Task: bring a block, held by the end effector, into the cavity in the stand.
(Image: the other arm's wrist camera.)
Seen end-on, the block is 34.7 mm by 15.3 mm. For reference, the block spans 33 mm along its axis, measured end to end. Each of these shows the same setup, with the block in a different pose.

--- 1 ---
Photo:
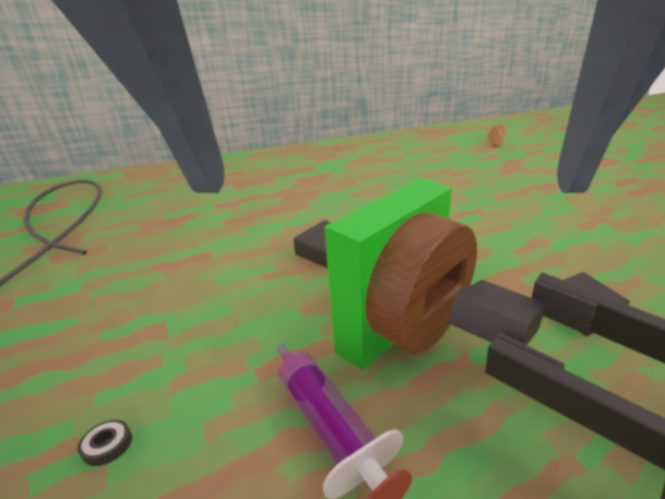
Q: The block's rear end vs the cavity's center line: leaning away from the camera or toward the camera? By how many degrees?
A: 3° away
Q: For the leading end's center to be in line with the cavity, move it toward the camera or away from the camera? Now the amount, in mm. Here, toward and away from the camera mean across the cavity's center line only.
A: 1.7 mm away
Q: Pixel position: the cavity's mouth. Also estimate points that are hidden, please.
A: (446, 287)
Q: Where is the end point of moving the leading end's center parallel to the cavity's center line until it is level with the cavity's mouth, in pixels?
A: (443, 290)
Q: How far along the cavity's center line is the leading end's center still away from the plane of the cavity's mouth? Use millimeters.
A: 12.6 mm

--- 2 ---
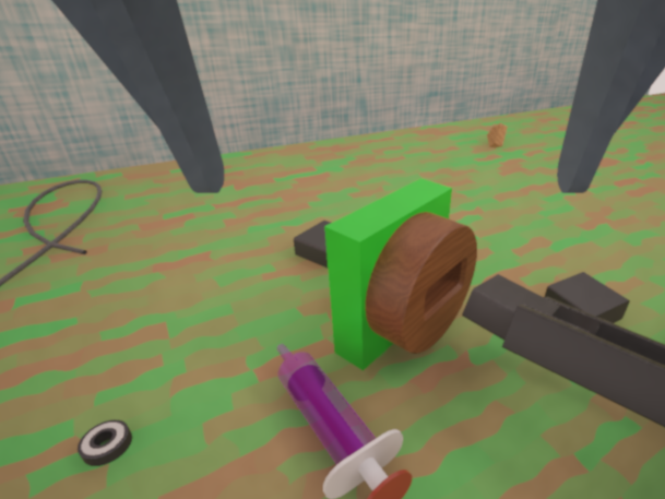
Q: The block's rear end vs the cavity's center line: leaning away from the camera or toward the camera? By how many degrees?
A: 4° away
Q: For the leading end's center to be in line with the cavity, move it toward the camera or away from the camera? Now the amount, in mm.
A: 4.6 mm toward
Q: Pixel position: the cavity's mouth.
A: (446, 287)
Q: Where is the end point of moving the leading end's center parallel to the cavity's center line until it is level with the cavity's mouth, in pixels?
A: (453, 281)
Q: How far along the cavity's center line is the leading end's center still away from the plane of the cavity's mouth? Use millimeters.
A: 16.0 mm

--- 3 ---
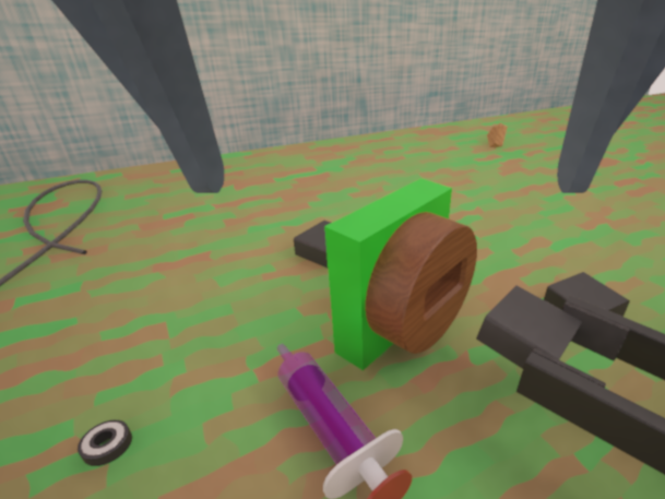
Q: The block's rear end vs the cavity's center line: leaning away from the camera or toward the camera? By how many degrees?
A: 5° away
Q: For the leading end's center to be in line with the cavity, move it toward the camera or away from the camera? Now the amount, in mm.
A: 0.1 mm away
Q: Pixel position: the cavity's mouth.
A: (446, 287)
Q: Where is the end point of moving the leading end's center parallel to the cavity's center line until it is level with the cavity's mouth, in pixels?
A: (446, 288)
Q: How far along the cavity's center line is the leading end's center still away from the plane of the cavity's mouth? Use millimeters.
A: 27.7 mm

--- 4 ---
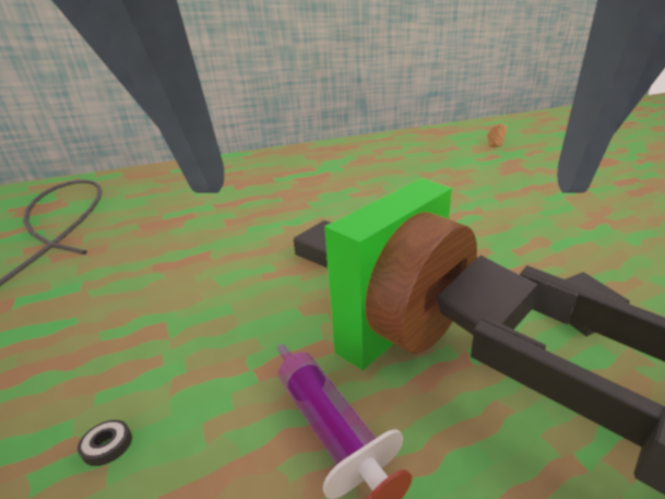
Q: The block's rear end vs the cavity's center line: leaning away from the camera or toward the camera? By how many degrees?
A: 8° toward
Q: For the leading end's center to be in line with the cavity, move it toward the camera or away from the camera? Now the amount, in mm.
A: 8.2 mm toward
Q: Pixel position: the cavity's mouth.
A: (446, 287)
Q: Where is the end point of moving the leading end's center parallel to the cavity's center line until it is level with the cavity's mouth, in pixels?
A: (455, 281)
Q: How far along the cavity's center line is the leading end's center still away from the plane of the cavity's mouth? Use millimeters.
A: 3.5 mm

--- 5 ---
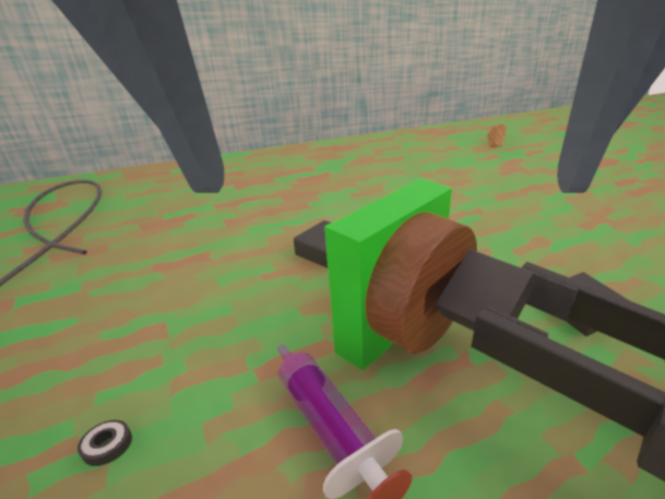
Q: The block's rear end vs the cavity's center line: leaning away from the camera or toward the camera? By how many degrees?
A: 1° toward
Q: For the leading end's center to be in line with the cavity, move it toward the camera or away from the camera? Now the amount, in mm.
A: 3.8 mm toward
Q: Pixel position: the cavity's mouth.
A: (446, 287)
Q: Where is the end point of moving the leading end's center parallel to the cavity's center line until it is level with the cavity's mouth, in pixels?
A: (452, 280)
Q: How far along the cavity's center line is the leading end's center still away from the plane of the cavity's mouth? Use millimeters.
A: 2.2 mm

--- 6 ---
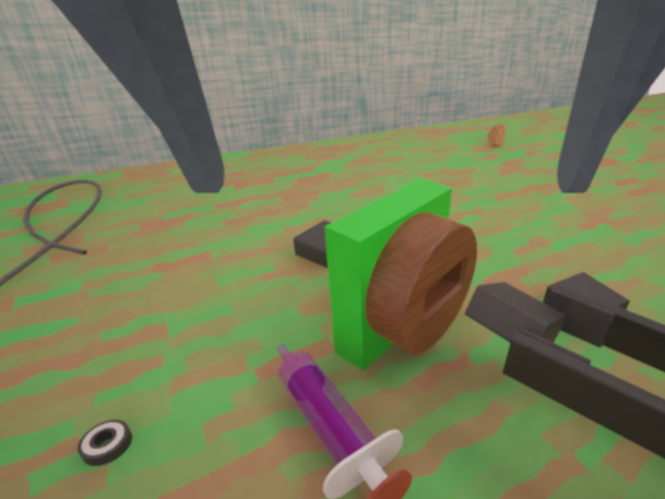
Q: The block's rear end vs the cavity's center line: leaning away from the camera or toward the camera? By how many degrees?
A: 2° toward
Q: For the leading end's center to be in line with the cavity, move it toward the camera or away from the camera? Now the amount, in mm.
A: 0.1 mm toward
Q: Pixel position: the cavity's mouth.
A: (446, 287)
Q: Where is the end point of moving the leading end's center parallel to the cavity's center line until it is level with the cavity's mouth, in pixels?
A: (449, 281)
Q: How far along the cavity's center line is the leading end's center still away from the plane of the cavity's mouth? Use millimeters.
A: 20.3 mm

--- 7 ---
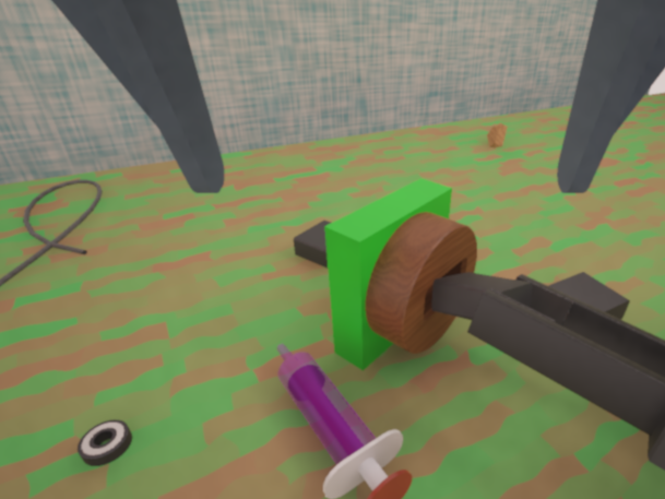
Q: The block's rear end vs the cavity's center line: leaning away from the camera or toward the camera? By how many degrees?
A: 10° toward
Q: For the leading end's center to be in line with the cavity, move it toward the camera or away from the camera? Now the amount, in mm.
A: 0.0 mm
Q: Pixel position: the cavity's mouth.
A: (446, 287)
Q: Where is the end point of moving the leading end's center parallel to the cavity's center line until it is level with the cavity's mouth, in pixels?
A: (446, 287)
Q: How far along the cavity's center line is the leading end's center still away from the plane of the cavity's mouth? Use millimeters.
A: 3.3 mm

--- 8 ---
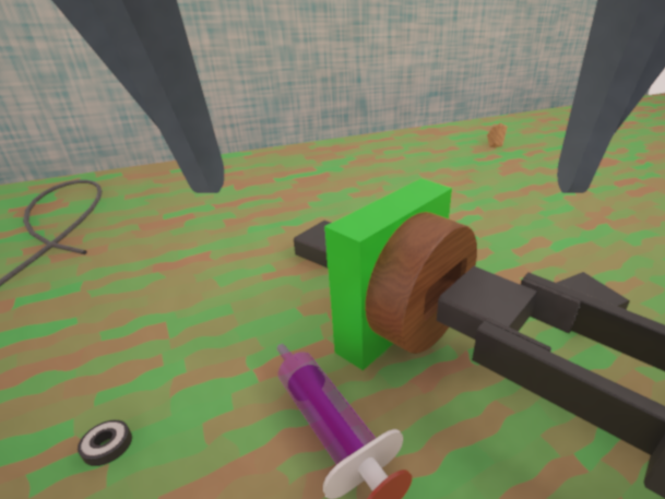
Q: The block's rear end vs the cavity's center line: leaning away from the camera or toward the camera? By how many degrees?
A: 0°
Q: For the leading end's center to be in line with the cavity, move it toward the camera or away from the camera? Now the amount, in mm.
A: 0.0 mm
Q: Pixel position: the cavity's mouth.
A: (446, 287)
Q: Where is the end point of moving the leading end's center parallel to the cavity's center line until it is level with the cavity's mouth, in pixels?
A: (446, 287)
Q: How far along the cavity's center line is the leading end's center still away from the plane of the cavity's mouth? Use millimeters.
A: 5.8 mm
